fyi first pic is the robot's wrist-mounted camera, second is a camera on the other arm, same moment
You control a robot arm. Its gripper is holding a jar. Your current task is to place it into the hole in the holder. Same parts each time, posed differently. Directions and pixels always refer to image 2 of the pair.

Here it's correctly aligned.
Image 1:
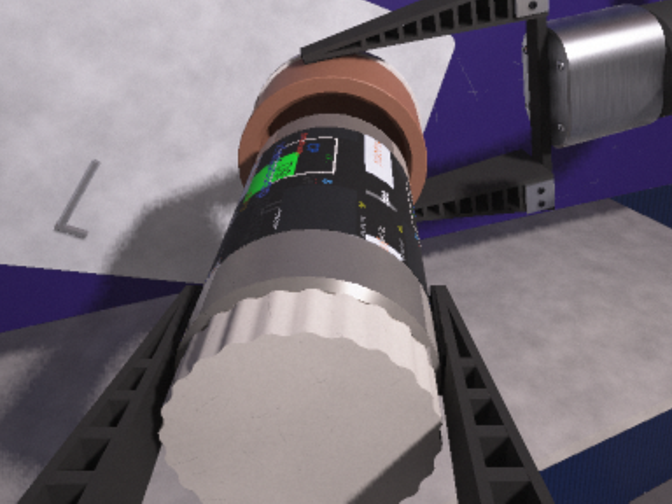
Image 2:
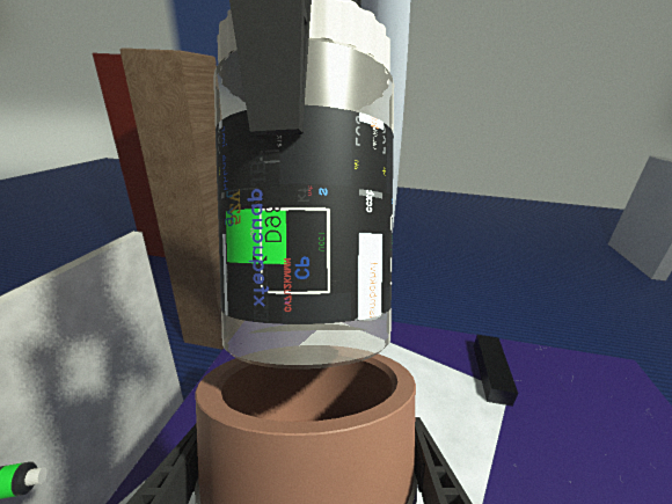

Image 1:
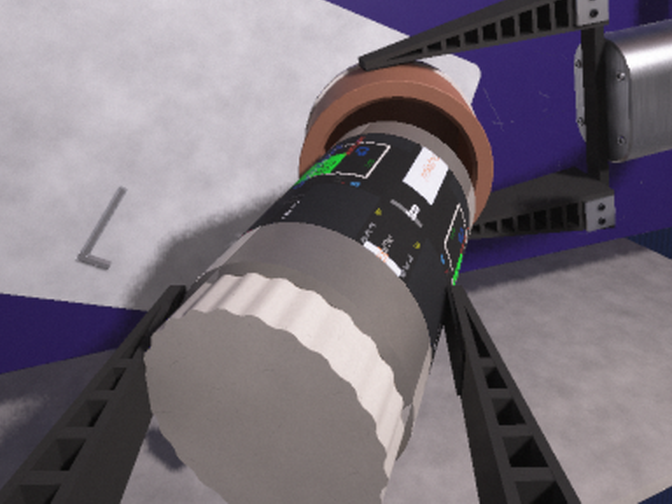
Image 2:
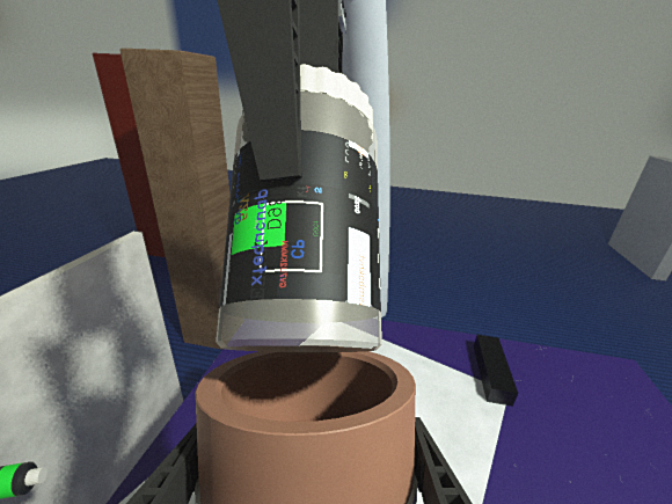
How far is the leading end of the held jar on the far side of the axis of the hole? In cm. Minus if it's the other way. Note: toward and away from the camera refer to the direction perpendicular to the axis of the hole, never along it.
0.10
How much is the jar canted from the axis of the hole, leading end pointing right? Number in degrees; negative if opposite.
-2
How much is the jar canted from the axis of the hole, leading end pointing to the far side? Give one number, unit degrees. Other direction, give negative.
-20
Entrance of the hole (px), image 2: (308, 375)
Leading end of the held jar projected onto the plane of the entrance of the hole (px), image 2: (301, 375)
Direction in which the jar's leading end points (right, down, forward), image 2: [-0.01, 0.97, -0.25]
